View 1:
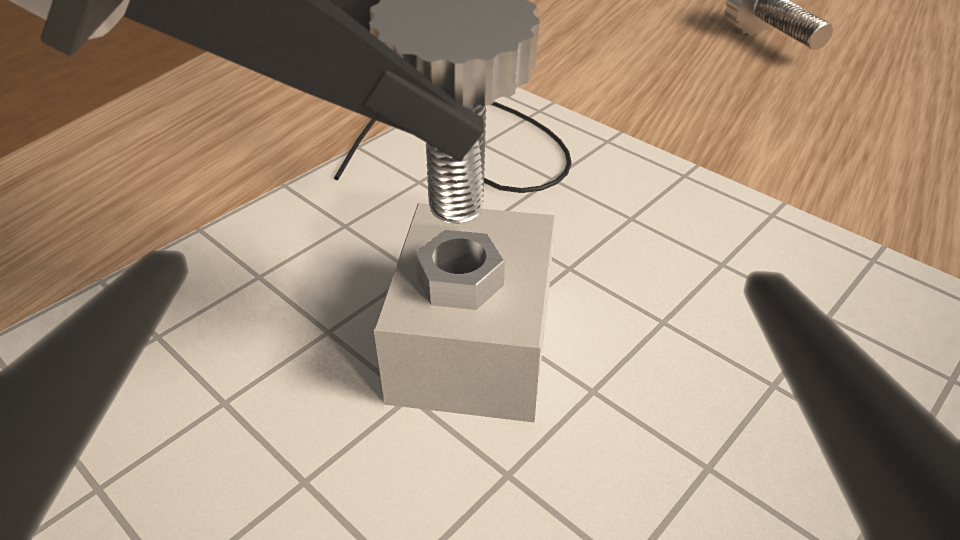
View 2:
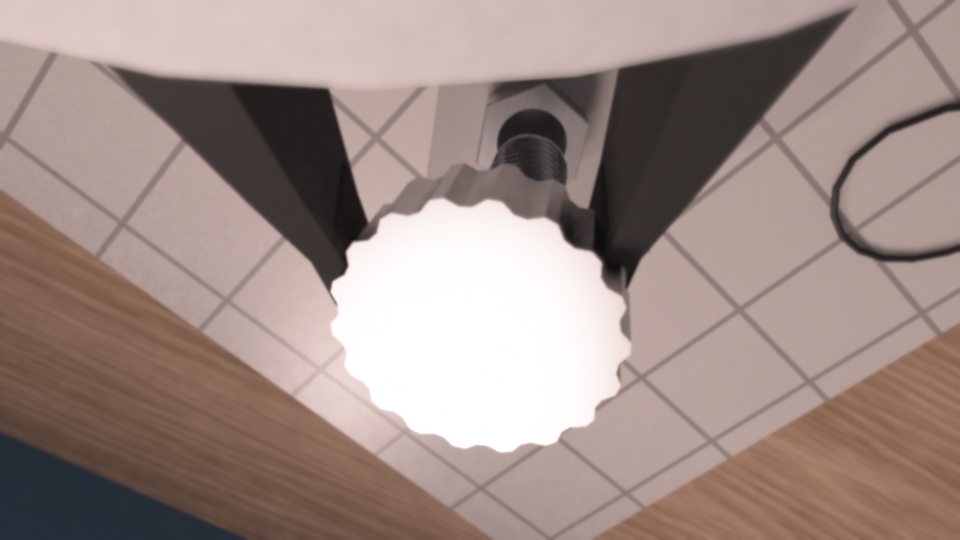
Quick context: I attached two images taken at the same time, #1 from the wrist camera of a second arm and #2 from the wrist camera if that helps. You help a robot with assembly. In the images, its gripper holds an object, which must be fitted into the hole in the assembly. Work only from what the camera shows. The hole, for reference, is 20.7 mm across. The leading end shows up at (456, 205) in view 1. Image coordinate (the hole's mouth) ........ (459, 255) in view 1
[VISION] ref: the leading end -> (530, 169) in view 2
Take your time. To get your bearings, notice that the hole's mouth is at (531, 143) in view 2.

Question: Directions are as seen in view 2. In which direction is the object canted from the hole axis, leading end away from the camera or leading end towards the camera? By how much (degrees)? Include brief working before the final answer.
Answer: Leading end at (530, 169)
50 mm back along its center line: (499, 262)
If it were straight, that would be at (532, 259)
The difference has a component of 2.5 px away from the camera
At about 4.64 px/mm, that's 2.5 / 4.64 = 0.5 mm
Its rear end leans asin(0.5 / 50) = 1° that way, so its leading end points towards the camera
So: towards, 1°
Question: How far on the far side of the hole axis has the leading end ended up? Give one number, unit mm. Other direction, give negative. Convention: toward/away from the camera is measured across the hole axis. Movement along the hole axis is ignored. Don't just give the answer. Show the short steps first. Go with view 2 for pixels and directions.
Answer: View 2: leading end at (530, 169), hole at (531, 143)
View 1: leading end at (456, 205), hole at (459, 255)
Let g be the gap along the axis, d the offset away from view 2's camera, and s the offset to the right in view 2
s ≈ -0.8 mm
In view 2 it looks 6.6 mm out along the axis: 0.3 g + 0.95 d + 0.01 s = 6.6
In view 1 it looks 18.0 mm out along the axis: 0.75 g + 0.03 d + 0.66 s = 18.0
Solving: g = 24.7 mm, d = -0.9 mm
So: -0.9
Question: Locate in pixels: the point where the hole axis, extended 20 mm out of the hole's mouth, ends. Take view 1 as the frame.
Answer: (458, 214)
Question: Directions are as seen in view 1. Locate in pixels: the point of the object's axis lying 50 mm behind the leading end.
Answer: (455, 89)
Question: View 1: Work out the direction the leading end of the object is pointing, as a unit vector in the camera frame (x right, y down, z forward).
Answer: [-0.02, 0.65, 0.76]
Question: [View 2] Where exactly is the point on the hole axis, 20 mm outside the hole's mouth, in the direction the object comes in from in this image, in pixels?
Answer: (532, 166)
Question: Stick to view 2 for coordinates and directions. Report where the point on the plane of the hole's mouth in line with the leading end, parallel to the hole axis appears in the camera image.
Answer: (529, 141)
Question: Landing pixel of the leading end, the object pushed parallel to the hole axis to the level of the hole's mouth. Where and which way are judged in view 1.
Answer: (457, 257)
